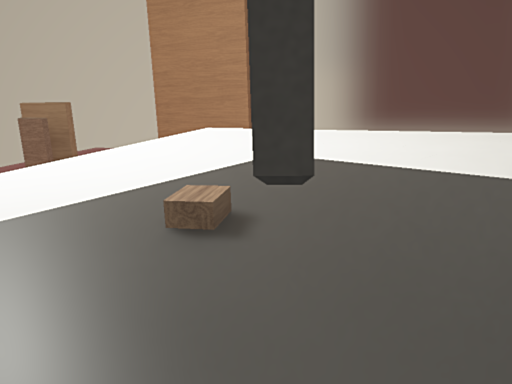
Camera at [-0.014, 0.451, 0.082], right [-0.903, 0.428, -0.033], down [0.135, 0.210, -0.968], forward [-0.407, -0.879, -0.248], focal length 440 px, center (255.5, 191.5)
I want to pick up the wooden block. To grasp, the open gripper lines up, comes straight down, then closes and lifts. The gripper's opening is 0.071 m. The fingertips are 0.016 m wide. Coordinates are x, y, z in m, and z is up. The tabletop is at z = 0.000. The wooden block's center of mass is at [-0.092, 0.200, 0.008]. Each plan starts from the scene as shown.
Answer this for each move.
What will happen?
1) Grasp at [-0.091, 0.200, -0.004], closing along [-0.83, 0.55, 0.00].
A finger hits the table on the way in.
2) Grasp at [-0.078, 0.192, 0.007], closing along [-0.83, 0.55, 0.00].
It's held firmly, and lifts cleanly.
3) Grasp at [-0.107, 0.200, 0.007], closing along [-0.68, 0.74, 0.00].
It's held firmly, and lifts cleanly.
